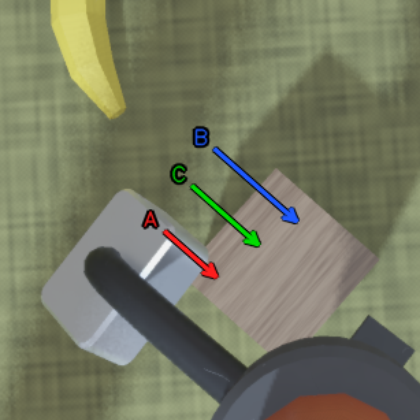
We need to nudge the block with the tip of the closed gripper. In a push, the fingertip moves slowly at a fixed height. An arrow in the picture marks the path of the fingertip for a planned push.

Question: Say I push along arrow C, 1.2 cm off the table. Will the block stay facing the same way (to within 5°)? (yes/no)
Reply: yes
